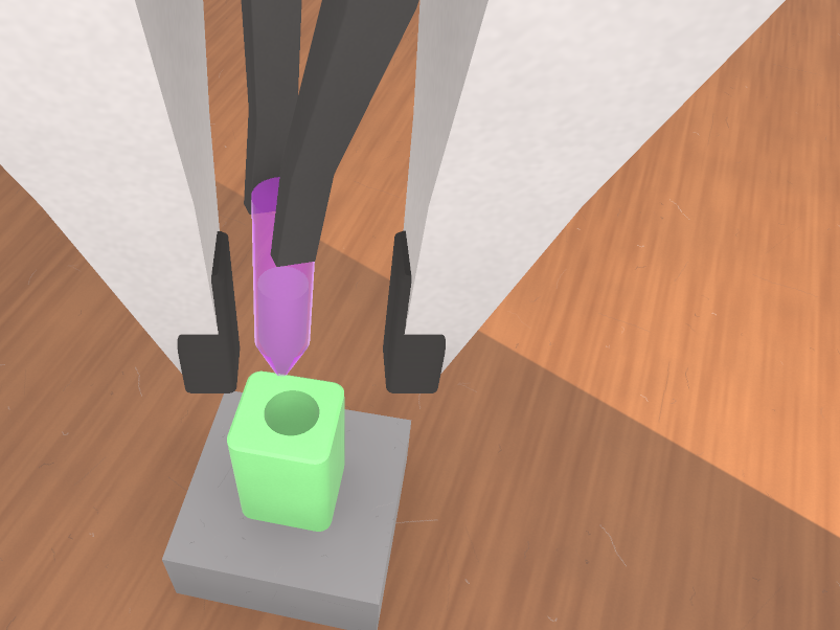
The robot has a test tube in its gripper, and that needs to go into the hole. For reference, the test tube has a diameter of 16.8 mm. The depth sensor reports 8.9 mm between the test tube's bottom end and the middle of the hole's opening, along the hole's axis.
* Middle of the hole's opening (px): (291, 412)
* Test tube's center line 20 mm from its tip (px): (282, 327)
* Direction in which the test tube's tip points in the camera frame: [-0.04, 0.66, 0.75]
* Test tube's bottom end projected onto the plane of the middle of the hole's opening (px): (283, 388)
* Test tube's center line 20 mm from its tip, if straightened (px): (277, 329)

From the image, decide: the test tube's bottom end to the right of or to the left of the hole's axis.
Left

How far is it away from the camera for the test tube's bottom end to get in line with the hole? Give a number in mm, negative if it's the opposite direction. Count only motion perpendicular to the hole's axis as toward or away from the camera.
-10.0

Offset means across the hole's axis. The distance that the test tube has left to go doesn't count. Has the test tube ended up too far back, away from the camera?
Yes

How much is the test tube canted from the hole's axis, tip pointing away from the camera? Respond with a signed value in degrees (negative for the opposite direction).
-1
